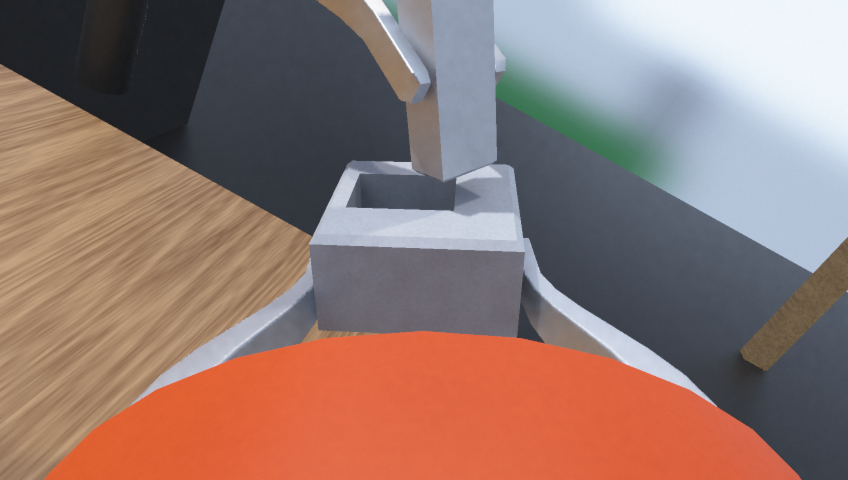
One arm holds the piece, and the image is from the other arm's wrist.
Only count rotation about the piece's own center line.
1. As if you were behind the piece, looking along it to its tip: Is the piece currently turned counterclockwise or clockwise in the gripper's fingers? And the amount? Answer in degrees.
Counterclockwise, 3°
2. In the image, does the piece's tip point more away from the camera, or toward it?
Away
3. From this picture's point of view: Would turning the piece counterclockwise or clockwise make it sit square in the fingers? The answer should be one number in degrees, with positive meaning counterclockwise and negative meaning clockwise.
-3
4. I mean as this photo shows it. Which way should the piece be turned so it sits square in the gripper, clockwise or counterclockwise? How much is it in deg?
Clockwise, 3°
